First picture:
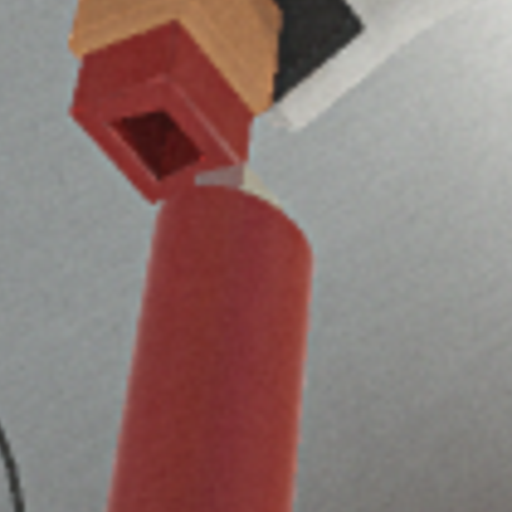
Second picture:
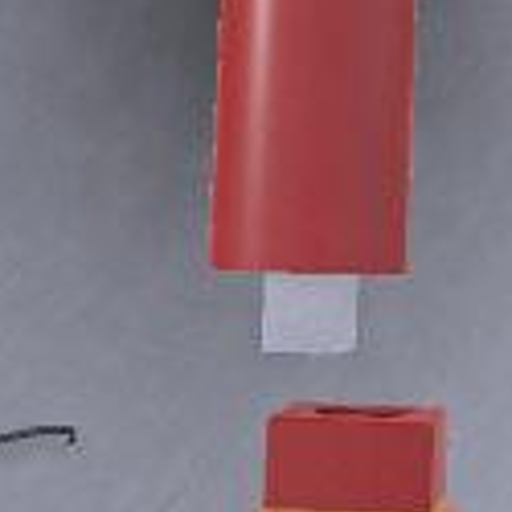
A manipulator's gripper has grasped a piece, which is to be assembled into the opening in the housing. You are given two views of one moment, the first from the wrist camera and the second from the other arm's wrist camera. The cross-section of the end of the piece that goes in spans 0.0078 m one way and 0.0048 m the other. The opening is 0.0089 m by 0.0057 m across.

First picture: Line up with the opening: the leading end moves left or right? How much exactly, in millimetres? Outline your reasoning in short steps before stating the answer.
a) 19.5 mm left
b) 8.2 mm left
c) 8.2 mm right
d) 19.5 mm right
Leading end at [241, 190], opening at [158, 144]
Gap along the axis ≈ 5.8 mm
Pushed straight in, it lands at [247, 144]
Its miss has a component of 88.4 px right
Scale that way ≈ 10.84 px/mm
Offset = 88.4 / 10.84 = 8.2 mm
=> b
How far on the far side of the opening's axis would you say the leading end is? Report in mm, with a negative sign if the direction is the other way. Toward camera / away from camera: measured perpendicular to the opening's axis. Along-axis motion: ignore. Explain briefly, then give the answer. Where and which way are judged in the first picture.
The first picture: leading end at [241, 190], opening at [158, 144]
The second picture: leading end at [304, 350], opening at [360, 411]
Let g be the gap along the axis, d the offset away from the first picture's camera, and s the offset to the right in the first picture
s ≈ 8.2 mm
In the first picture it looks 2.9 mm out along the axis: 0.73 g + 0.69 d - 0.02 s = 2.9
In the second picture it looks 4.9 mm out along the axis: 0.99 g + 0.09 d - 0.09 s = 4.9
Solving: g = 5.9 mm, d = -1.8 mm
=> -1.8
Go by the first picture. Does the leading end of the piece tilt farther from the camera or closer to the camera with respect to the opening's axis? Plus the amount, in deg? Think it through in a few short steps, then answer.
If it were straight, the piece would be seen about 48° from end-on
It's seen about 48° from end-on
Its tail end leans 48 - 48 = 0°
=> 0°
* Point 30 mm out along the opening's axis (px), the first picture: [111, 409]
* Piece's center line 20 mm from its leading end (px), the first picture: [219, 368]
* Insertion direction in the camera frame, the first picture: [0.01, -0.67, 0.75]
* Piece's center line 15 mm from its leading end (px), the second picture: [312, 171]
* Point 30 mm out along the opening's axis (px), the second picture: [374, 71]
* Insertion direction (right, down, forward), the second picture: [-0.03, 1.00, -0.08]
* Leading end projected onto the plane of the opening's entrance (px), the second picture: [301, 420]
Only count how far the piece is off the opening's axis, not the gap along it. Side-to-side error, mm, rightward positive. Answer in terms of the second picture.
-5.0 mm
